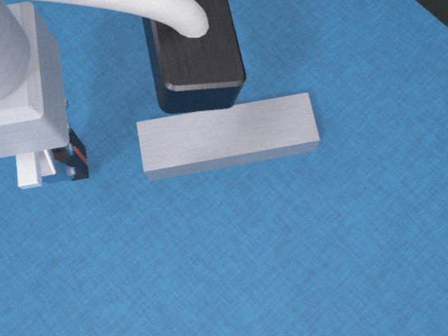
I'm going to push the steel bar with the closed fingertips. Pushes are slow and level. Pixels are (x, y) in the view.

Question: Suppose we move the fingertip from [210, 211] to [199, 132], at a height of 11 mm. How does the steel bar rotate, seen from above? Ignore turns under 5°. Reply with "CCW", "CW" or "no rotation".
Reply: CW
